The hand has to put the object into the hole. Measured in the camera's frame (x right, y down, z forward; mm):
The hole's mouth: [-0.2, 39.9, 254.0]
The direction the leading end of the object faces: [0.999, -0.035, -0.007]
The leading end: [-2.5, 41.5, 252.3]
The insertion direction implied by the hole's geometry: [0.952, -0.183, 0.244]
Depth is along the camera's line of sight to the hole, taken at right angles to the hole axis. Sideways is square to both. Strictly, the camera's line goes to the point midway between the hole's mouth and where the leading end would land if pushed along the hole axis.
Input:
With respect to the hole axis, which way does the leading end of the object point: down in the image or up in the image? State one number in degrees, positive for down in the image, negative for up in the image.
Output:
11.0
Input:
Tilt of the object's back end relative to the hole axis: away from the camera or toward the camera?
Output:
away
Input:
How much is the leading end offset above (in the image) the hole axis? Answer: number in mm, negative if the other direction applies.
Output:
-1
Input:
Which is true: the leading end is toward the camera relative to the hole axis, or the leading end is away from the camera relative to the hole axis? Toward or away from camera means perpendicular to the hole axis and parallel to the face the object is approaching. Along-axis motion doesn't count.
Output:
toward
